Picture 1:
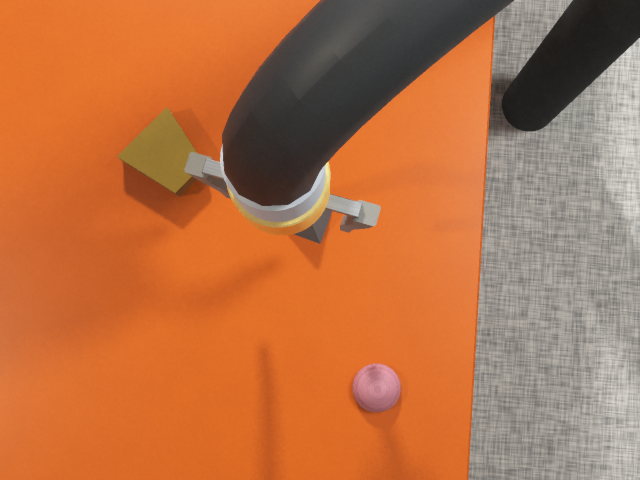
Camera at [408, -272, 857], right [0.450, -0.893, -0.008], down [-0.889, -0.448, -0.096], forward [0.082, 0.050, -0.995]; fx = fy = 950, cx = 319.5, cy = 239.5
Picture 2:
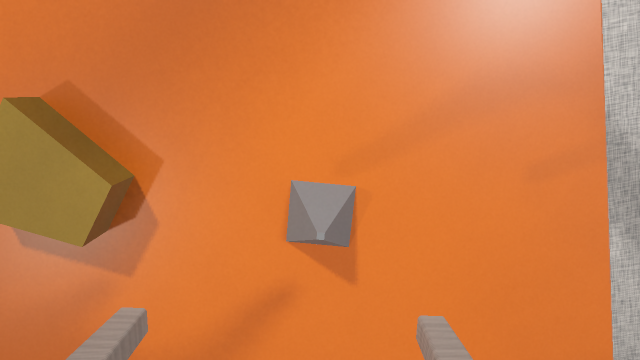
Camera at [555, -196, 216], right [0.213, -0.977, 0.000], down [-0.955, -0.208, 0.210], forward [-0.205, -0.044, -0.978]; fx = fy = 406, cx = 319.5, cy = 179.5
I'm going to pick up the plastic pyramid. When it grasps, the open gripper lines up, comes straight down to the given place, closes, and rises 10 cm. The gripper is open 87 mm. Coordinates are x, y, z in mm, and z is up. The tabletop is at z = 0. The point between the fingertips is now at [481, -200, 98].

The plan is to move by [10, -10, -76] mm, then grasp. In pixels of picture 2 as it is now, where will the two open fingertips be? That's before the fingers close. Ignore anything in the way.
[233, 224] and [406, 229]

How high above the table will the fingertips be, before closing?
21 mm

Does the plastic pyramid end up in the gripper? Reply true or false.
true
